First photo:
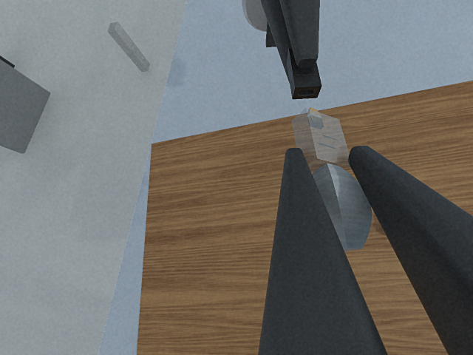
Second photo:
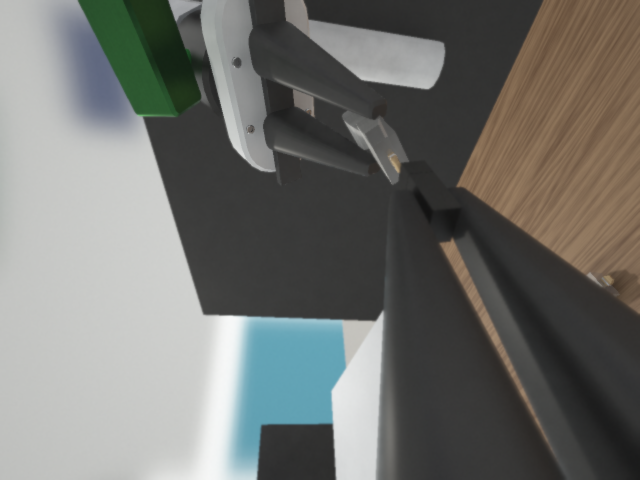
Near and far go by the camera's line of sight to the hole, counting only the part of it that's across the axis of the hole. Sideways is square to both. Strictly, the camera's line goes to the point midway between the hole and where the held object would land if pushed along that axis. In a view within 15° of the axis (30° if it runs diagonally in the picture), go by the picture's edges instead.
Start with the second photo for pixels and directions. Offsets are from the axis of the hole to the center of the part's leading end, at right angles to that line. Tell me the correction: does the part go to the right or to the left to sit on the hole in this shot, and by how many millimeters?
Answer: To the right, 1 millimeter

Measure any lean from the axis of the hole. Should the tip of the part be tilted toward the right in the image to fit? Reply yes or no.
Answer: no

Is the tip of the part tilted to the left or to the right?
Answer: The tip is tilted to the right.

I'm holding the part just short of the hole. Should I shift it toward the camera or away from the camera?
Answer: I should shift it toward the camera.
